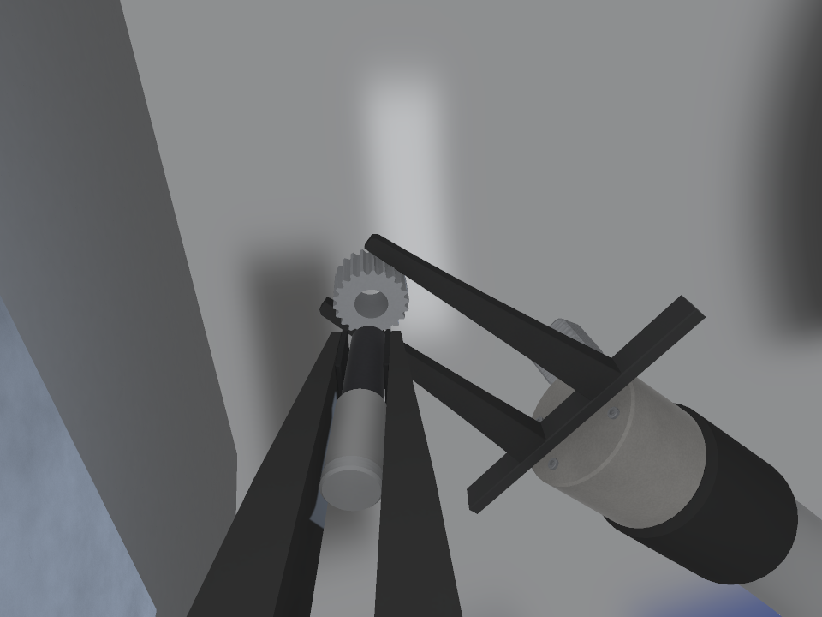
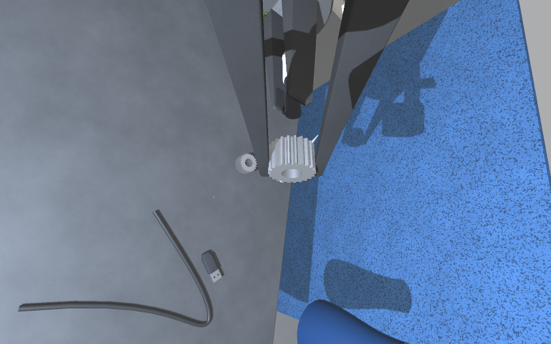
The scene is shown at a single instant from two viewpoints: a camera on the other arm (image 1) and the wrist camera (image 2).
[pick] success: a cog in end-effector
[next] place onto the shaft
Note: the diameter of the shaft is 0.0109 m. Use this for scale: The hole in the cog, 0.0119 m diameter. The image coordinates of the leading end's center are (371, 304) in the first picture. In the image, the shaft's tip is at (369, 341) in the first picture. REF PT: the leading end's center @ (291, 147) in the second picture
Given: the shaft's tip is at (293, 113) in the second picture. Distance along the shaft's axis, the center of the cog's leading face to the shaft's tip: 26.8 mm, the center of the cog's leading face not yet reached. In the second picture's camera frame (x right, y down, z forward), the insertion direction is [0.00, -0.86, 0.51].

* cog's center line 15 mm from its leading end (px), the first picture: (370, 283)
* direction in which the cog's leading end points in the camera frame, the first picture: [0.10, 0.54, -0.84]
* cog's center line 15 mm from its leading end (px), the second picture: (291, 170)
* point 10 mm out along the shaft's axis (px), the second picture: (293, 125)
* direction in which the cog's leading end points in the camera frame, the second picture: [0.00, -0.90, 0.43]
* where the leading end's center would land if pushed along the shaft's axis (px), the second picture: (290, 113)
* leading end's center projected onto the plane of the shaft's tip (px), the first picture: (366, 346)
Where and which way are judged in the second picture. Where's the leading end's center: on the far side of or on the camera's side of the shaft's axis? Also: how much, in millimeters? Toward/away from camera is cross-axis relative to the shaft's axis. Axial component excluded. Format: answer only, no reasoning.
camera's side, 0.3 mm
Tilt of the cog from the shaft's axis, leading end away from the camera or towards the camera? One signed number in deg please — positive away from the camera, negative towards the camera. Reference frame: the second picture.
-6
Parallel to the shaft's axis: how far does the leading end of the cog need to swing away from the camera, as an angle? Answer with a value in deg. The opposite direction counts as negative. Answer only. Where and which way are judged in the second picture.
6
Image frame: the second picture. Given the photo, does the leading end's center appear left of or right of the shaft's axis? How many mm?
left, 2.0 mm
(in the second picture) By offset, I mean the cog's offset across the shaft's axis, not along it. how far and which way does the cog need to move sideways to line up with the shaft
2.0 mm right
